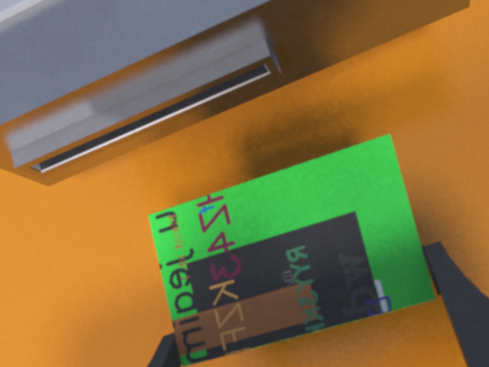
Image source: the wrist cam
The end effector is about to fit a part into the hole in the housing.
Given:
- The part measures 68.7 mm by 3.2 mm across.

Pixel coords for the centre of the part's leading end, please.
(265, 177)

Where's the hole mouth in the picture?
(145, 121)

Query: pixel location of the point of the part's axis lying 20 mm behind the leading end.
(283, 249)

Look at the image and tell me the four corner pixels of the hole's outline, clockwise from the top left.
(30, 167), (263, 65), (268, 73), (41, 171)

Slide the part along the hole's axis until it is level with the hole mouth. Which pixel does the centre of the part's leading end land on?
(242, 102)

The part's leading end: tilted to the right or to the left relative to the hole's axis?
right

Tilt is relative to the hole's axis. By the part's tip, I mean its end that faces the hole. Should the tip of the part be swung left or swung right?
It should be swung left.

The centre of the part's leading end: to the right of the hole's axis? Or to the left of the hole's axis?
right

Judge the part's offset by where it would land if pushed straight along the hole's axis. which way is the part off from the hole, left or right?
right

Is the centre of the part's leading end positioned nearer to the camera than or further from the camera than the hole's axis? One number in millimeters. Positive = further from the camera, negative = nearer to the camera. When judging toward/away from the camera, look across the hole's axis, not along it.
0.6

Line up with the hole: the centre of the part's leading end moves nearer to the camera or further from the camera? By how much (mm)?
nearer, 0.6 mm

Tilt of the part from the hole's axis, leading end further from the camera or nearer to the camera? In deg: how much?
nearer, 1 degree
